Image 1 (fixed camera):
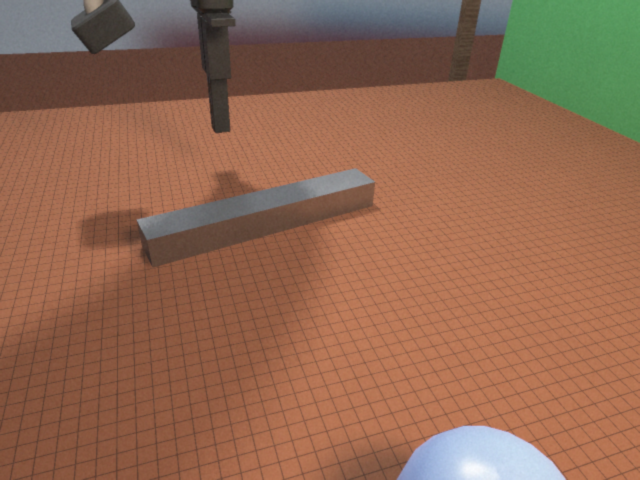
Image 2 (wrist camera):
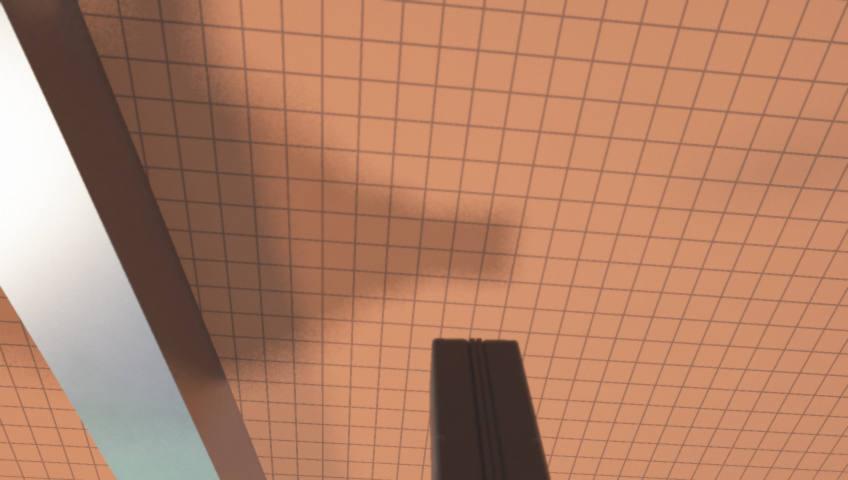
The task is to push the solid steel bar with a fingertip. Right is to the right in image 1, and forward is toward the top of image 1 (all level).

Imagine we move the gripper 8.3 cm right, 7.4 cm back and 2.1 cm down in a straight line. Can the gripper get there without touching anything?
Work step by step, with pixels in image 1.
Path of the gripper's tip: (221, 129) to (301, 185)
Height above the table: 5.4 cm to 3.3 cm
Nothing is in the way.
Answer: Yes.
